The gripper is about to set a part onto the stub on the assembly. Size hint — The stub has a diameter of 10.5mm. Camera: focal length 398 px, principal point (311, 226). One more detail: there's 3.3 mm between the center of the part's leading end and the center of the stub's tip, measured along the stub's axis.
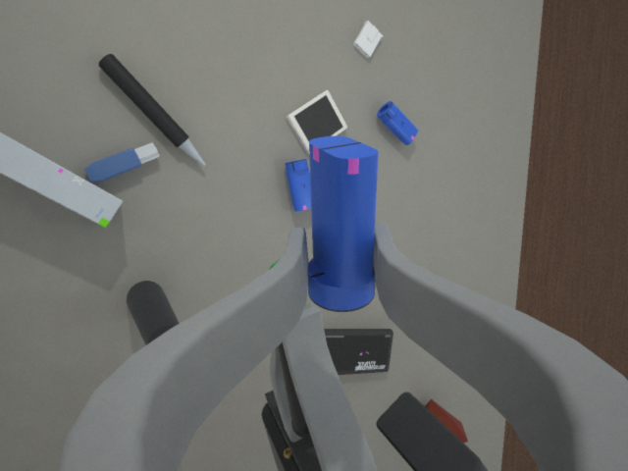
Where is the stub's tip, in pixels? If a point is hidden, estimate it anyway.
(282, 264)

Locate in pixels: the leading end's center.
(341, 291)

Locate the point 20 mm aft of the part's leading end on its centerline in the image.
(341, 233)

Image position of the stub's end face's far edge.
(282, 258)

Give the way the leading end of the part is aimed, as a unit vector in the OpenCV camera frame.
[0.03, 0.89, 0.45]

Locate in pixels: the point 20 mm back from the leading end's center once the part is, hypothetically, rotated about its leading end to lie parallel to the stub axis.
(338, 238)

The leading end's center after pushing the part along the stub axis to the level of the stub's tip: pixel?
(341, 299)

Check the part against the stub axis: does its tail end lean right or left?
Right

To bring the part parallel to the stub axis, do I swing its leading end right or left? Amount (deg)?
3° right

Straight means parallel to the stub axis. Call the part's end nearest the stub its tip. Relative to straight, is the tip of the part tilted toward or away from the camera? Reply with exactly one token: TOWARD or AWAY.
TOWARD

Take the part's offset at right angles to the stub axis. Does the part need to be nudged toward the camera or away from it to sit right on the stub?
Away from it

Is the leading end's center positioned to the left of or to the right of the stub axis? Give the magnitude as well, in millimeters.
18 mm right

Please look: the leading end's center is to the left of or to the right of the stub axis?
Right
